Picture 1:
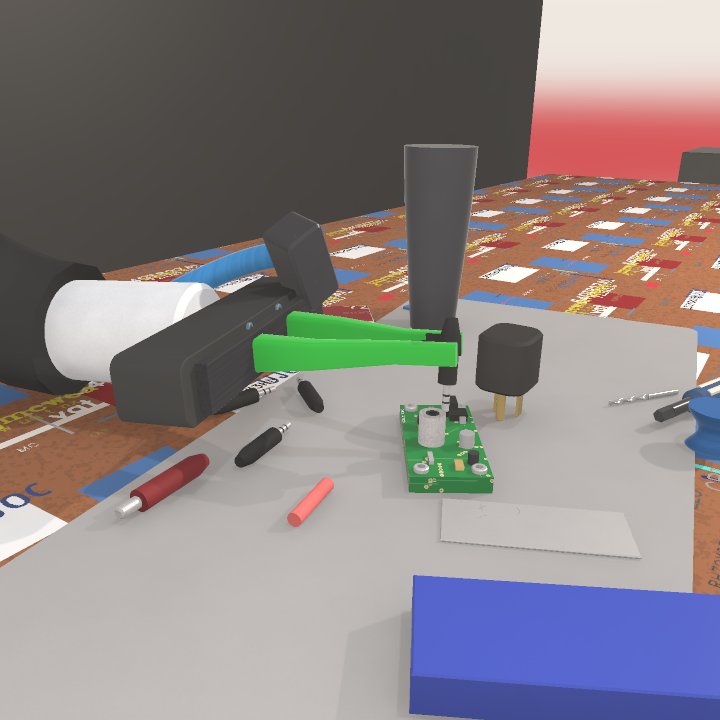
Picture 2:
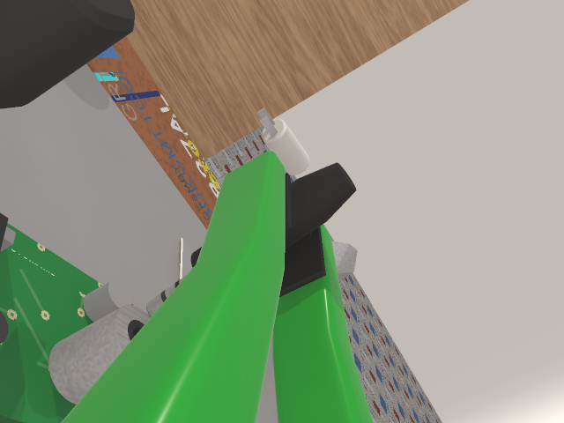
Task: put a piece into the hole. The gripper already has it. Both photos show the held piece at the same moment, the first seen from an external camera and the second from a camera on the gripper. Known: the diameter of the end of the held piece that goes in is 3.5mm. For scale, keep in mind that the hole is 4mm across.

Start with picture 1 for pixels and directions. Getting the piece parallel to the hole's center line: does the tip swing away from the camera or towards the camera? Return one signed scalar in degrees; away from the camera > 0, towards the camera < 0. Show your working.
If it were straight, the piece would be seen about 66° from end-on
It's seen about 72° from end-on
Its back end leans 72 - 66 = 6° away from the camera, so its tip points towards the camera
Answer: +6

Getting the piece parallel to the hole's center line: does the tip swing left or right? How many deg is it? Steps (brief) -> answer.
Tip at (445, 411)
30 mm back along its center line: (449, 349)
If it were straight, that would be at (448, 351)
The difference has a component of 0.9 px right
At about 2.21 px/mm, that's 0.9 / 2.21 = 0.4 mm
Its back end leans asin(0.4 / 30) = 1° that way, so its tip points left
Answer: 1° right
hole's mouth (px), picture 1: (432, 413)
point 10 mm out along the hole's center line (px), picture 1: (433, 393)
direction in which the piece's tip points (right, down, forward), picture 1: [-0.04, 0.97, 0.25]
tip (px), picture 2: (151, 310)
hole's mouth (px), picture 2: (140, 336)
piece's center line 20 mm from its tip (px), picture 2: (232, 254)
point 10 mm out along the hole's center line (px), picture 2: (185, 312)
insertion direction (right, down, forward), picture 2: [-0.85, 0.48, 0.21]
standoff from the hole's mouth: 1.6 mm
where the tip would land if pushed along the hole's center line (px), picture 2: (144, 314)
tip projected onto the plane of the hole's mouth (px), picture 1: (444, 414)
